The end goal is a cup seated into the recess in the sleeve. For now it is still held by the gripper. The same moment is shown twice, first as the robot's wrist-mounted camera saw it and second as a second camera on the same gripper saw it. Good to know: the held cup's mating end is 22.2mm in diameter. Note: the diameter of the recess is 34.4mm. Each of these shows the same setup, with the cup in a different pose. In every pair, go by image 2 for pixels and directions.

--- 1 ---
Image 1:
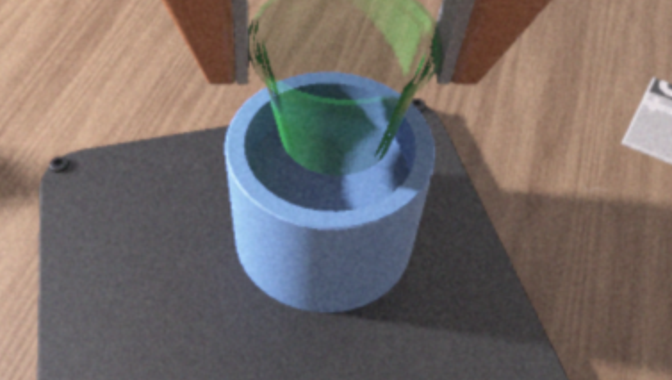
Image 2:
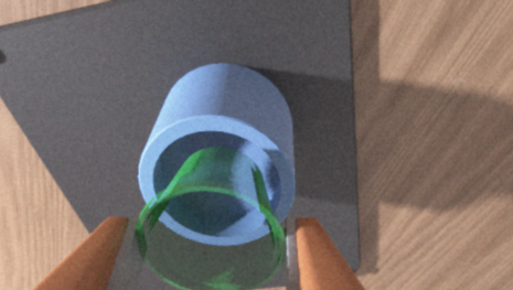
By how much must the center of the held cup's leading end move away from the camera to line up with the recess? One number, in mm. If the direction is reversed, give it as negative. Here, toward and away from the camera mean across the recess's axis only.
2.4
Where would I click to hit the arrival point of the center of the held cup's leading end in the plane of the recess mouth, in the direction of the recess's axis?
(222, 183)

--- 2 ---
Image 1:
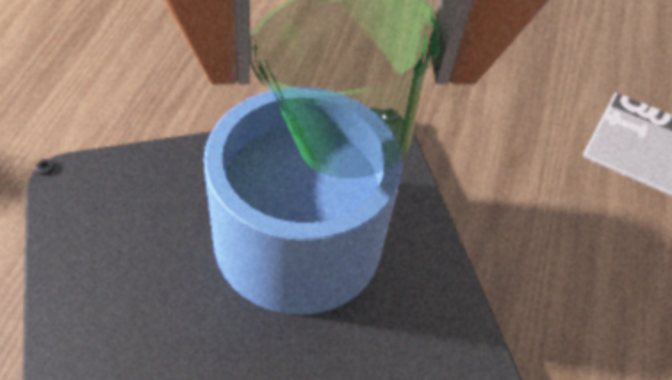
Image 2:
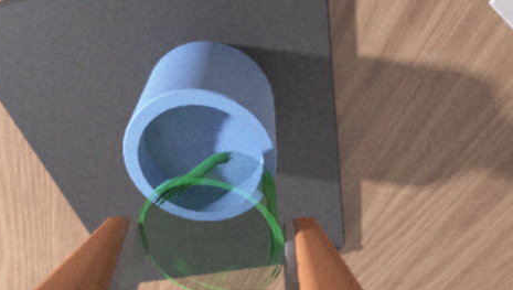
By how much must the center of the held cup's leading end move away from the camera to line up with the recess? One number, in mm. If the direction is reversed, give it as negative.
-0.8
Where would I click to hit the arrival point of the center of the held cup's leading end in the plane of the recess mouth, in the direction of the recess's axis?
(236, 172)

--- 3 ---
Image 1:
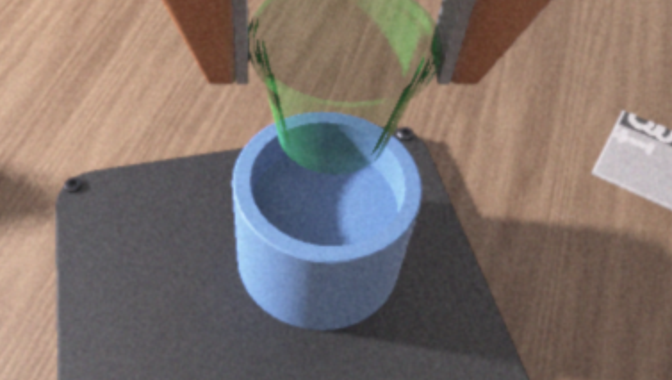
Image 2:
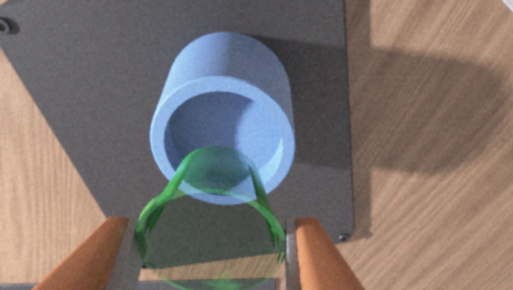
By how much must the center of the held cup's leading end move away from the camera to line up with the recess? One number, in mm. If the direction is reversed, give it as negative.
0.0
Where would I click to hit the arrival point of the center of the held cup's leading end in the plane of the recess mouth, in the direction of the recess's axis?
(223, 149)

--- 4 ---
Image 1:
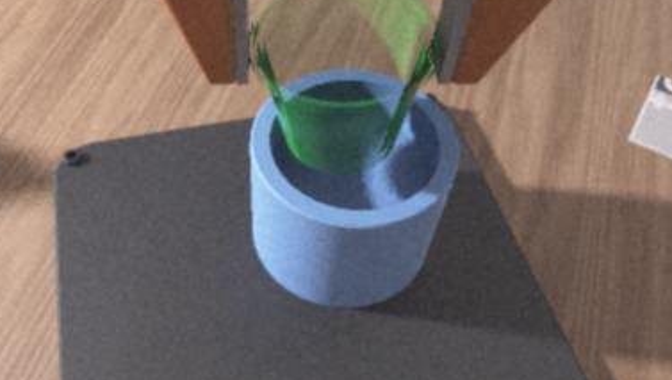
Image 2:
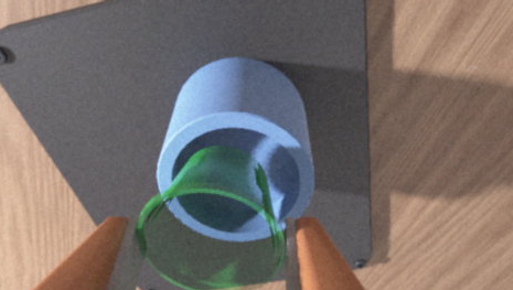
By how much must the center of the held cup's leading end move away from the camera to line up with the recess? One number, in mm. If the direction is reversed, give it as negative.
1.4
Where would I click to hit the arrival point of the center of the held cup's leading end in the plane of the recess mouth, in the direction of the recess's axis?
(225, 181)
